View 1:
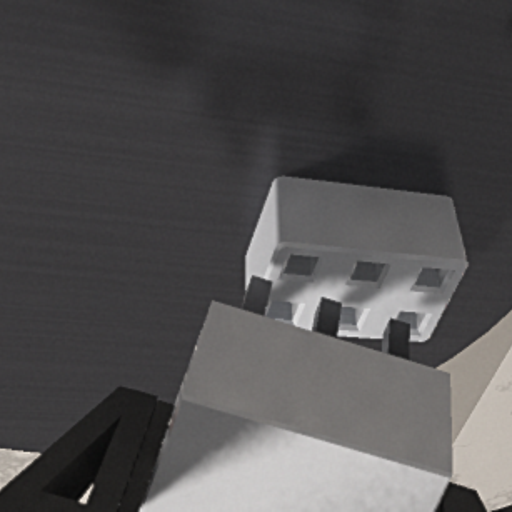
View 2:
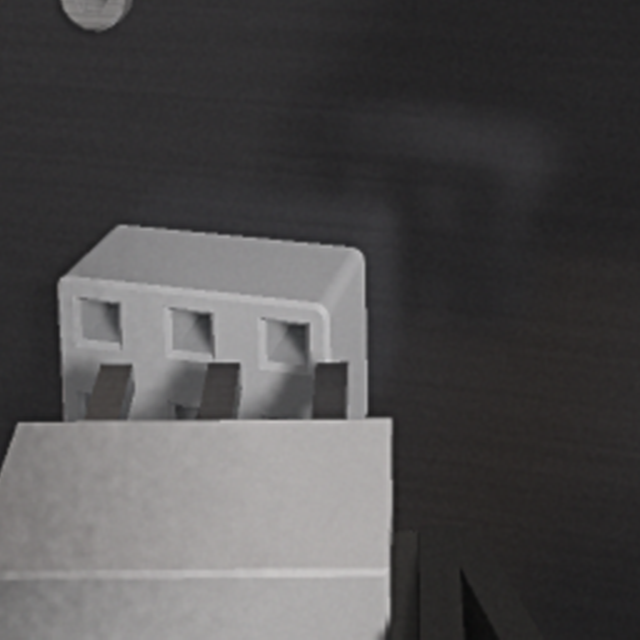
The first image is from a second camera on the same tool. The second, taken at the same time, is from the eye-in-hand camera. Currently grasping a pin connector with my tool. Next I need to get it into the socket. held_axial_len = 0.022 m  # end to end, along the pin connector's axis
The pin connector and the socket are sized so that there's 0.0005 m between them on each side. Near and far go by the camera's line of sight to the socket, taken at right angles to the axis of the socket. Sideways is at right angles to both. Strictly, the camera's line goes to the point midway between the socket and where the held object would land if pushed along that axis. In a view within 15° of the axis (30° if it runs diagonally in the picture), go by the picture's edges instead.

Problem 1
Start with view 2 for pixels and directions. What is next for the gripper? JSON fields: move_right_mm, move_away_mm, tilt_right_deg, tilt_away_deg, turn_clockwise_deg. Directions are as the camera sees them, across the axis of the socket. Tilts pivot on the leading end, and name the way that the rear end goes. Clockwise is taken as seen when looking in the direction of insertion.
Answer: {"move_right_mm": -4.0, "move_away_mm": 3.4, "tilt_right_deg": -18, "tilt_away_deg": -1, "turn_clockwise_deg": -2}
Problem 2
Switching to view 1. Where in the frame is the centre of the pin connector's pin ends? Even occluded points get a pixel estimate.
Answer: [316, 336]
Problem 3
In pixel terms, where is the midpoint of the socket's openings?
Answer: [358, 297]
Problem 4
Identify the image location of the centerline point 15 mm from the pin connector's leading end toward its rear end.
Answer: [298, 447]
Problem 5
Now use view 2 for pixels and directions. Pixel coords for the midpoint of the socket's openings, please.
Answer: [191, 382]
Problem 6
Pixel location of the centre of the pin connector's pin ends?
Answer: [227, 420]
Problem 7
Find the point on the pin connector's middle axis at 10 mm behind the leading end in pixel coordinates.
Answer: [209, 528]
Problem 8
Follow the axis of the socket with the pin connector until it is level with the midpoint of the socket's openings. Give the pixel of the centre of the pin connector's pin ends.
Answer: [251, 383]
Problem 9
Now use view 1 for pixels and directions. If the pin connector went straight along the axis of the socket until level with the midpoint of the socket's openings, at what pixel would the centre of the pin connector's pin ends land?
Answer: [314, 296]
